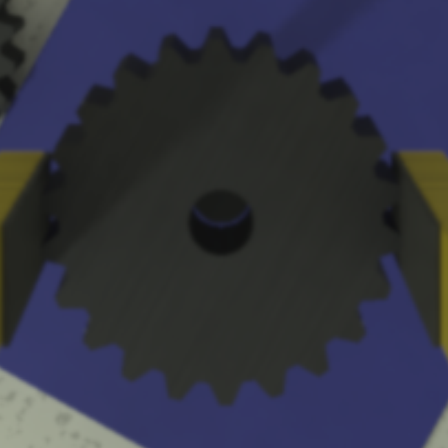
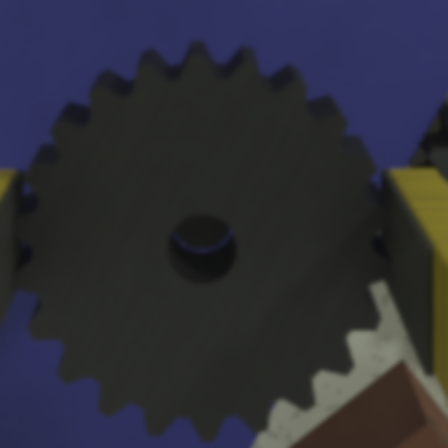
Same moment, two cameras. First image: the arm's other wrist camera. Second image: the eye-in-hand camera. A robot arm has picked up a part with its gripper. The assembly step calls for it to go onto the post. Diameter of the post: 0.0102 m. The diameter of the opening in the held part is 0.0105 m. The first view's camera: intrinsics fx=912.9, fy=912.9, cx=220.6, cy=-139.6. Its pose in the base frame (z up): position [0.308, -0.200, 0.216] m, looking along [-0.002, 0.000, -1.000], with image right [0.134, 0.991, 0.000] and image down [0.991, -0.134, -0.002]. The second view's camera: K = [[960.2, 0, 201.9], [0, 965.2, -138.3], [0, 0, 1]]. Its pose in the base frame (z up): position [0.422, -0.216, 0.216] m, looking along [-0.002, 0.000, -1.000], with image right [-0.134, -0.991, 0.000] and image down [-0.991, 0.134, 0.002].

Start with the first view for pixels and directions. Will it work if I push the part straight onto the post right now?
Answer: Yes. It's lined up and straight, so slide it straight on.
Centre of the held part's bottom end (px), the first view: x=221, y=195
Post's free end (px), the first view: x=221, y=194
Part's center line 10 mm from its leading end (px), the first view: x=221, y=217
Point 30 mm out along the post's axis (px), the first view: x=221, y=273
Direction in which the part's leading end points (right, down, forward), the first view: [0.00, 0.00, 1.00]
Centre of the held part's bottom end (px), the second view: x=202, y=219
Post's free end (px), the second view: x=202, y=218
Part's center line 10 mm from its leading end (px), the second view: x=202, y=243
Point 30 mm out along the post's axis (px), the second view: x=202, y=303
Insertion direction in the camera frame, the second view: [0.00, 0.00, 1.00]
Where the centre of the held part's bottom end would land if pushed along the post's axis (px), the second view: x=202, y=218
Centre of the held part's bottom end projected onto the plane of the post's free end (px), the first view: x=221, y=194
